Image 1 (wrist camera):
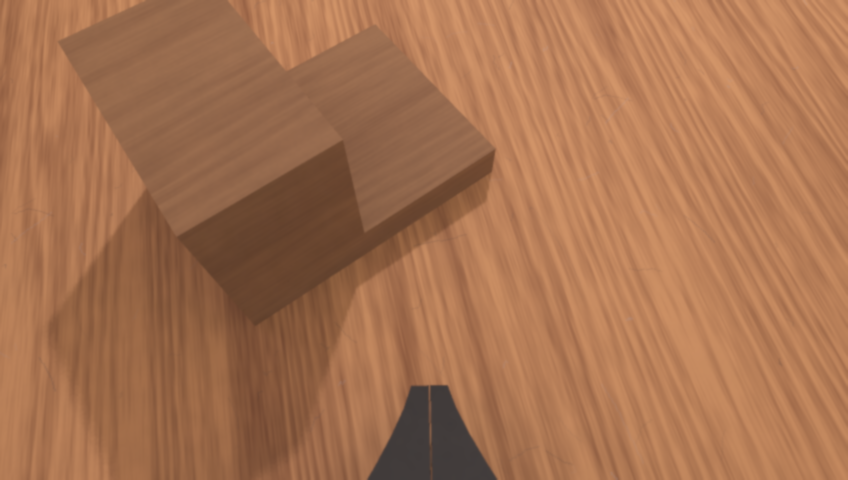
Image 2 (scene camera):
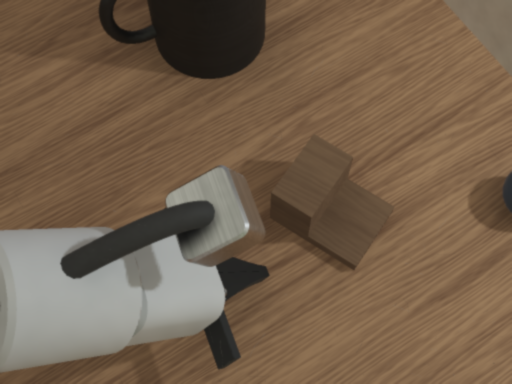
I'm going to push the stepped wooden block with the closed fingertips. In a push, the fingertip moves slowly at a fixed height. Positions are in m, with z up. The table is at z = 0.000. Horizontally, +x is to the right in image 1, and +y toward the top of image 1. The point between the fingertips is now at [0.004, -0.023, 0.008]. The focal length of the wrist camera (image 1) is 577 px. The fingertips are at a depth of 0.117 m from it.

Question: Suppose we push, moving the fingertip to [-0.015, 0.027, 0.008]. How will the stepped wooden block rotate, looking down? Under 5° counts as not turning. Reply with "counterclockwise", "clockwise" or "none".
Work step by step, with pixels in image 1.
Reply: The push goes from [429, 401] to [350, 190].
In image 1, it goes mostly up.
The center of mass is at [266, 152]. Projected to the push's height, it's at [278, 178].
The push's line passes right of the center of mass.
Pushing up, right of the center of mass, turns it counterclockwise.
Answer: counterclockwise

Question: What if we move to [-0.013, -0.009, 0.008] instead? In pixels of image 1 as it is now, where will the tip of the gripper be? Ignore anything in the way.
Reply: [348, 335]
